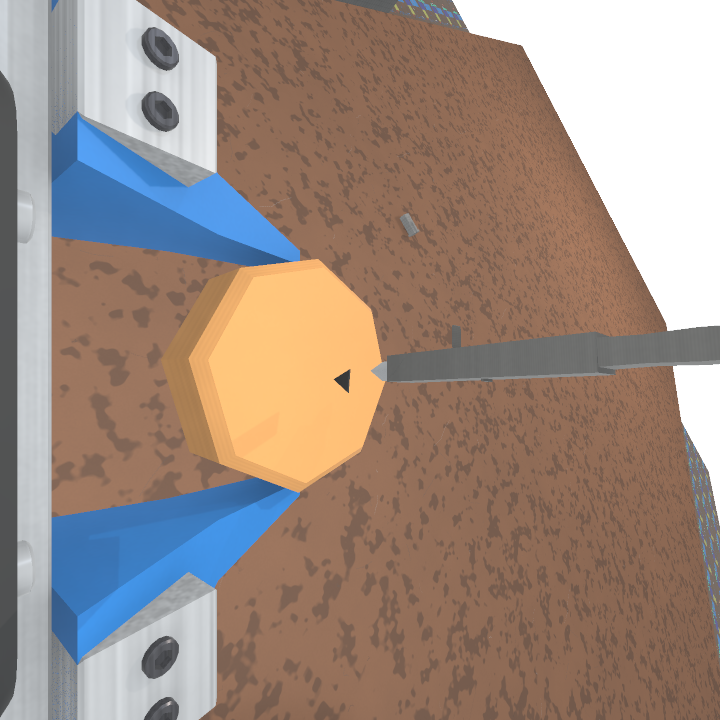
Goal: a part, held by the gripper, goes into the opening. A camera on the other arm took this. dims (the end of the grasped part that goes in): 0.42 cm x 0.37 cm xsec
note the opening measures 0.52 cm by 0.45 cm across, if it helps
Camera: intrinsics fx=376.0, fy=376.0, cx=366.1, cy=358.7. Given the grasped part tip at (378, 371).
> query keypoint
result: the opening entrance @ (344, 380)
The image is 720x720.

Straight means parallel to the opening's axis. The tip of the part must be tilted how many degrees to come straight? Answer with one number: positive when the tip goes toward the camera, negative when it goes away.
+4°
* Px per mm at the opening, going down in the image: 4.3
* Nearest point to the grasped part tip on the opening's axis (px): (375, 381)
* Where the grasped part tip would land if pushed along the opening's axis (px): (346, 370)
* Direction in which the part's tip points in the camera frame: [-0.67, 0.08, 0.74]
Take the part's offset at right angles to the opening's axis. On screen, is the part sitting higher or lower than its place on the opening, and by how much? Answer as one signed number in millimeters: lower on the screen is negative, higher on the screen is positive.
+2.2 mm
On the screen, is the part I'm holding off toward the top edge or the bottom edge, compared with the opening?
top
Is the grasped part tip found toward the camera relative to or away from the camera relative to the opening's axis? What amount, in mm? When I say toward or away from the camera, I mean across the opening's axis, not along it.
Away, 0.6 mm
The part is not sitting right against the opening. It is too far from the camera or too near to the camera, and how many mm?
Too far from the camera, by 0.6 mm.
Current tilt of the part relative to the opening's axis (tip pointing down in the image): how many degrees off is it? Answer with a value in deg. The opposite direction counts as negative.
3
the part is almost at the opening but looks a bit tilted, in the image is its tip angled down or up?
its tip is angled down.
